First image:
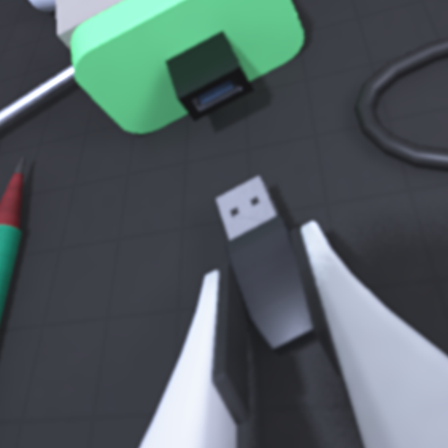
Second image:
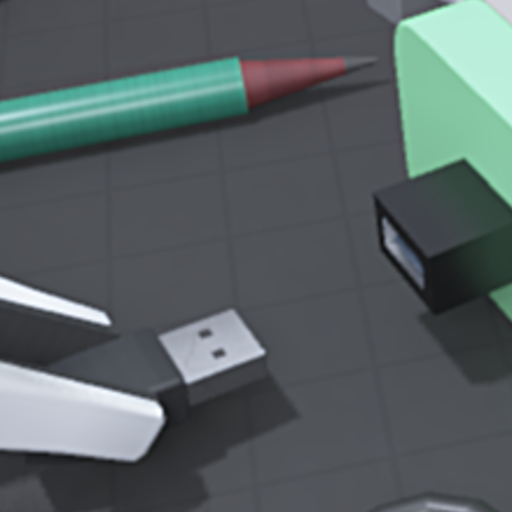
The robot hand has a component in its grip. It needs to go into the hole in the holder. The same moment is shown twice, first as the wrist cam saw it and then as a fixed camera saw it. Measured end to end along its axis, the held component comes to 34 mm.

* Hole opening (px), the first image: (216, 94)
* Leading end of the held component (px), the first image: (240, 190)
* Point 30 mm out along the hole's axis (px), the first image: (255, 190)
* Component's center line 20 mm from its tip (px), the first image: (270, 269)
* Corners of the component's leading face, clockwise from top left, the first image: (215, 198), (259, 174), (265, 183), (222, 206)
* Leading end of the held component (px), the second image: (251, 341)
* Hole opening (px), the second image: (403, 253)
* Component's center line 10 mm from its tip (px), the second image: (184, 366)
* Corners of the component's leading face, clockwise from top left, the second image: (233, 307), (265, 352), (268, 376), (236, 331)
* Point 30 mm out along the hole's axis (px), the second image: (209, 331)
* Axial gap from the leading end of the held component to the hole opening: 23.2 mm
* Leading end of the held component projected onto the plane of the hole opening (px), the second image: (395, 282)
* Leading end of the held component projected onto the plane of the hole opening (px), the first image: (213, 120)

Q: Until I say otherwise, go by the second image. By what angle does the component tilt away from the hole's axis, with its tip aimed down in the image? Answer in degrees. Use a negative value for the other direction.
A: 1.5

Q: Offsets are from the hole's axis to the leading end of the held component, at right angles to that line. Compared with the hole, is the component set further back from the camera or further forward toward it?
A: Further back

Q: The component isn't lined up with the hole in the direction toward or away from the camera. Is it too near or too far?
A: Too far

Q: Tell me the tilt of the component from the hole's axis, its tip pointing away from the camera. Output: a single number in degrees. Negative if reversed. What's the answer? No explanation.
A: 2.1

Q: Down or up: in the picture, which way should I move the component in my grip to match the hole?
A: up

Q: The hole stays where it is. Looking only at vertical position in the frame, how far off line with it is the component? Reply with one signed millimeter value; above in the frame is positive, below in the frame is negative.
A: -3.6 mm
